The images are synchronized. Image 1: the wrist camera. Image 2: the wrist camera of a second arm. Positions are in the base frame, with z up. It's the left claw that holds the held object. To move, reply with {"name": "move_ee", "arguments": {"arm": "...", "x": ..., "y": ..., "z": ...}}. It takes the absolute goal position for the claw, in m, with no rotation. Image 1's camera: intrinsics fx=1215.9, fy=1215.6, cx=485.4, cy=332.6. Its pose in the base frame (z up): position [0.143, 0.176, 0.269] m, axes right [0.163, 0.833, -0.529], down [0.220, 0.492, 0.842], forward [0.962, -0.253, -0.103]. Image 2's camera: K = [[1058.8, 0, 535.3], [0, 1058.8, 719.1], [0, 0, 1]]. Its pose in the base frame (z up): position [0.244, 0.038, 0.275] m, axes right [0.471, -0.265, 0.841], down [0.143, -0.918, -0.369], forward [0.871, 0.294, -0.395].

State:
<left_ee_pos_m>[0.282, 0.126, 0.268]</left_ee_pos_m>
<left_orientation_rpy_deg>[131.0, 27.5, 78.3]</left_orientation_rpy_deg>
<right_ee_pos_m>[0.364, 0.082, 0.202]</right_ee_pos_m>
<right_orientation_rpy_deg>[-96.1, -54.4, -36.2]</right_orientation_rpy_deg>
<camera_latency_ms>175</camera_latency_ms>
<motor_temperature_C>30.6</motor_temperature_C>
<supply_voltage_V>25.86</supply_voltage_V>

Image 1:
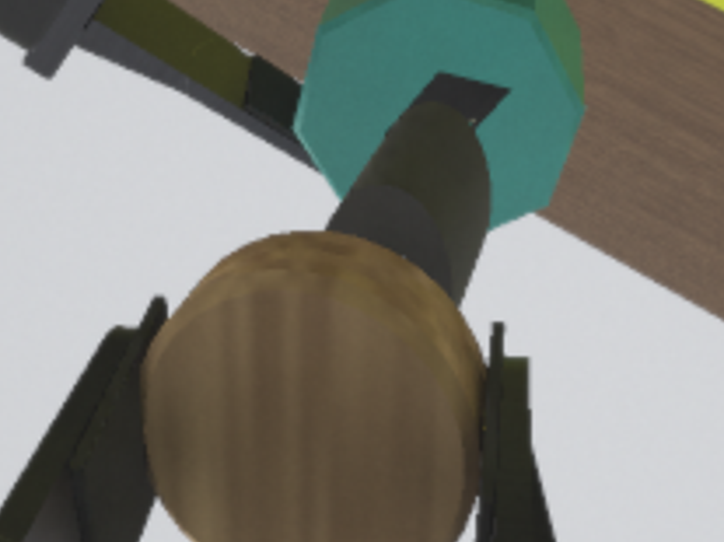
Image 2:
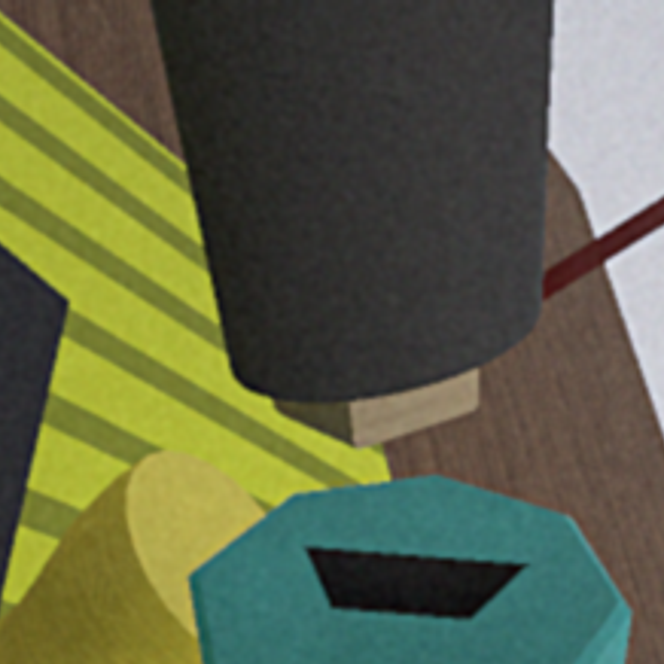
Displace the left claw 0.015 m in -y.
{"name": "move_ee", "arguments": {"arm": "left", "x": 0.282, "y": 0.111, "z": 0.268}}
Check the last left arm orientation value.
[131.0, 27.5, 78.3]
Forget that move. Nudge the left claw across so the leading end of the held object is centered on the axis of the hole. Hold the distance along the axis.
{"name": "move_ee", "arguments": {"arm": "left", "x": 0.281, "y": 0.124, "z": 0.269}}
